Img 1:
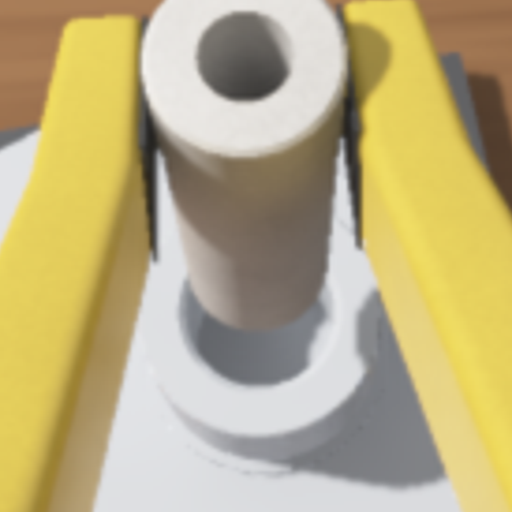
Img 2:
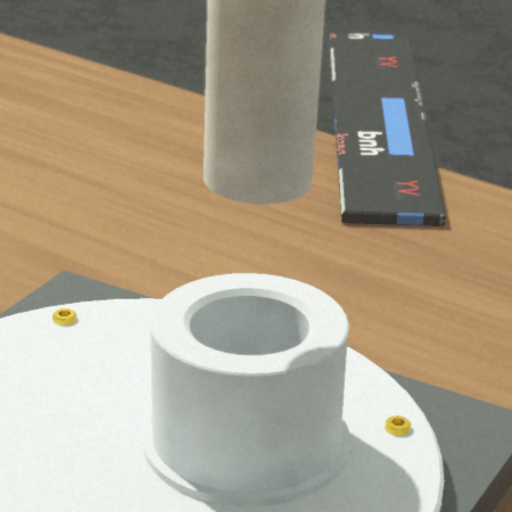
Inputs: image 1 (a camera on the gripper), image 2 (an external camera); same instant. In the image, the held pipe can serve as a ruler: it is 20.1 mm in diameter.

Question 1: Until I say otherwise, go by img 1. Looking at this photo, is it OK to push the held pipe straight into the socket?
Yes. It's lined up and straight, so push it straight in.
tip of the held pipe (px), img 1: [257, 260]
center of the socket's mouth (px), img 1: [259, 309]
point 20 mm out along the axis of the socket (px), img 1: [254, 280]
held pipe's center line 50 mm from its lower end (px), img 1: [250, 148]
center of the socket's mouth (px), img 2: [249, 320]
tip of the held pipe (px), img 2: [257, 179]
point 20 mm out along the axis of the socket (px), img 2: [251, 229]
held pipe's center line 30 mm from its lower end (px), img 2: [265, 21]
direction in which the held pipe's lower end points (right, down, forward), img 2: [-0.06, 0.82, 0.56]
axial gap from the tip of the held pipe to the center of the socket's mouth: 30.3 mm
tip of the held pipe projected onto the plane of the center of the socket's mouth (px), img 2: [254, 321]
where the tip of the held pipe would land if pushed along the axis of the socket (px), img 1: [265, 307]
